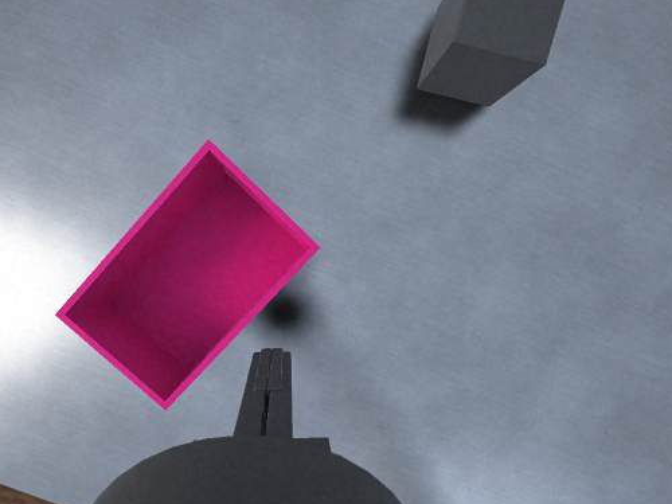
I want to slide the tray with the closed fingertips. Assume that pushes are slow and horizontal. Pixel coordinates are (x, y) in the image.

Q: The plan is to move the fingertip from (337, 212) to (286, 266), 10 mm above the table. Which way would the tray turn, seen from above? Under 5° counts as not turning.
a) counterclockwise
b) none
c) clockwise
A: c
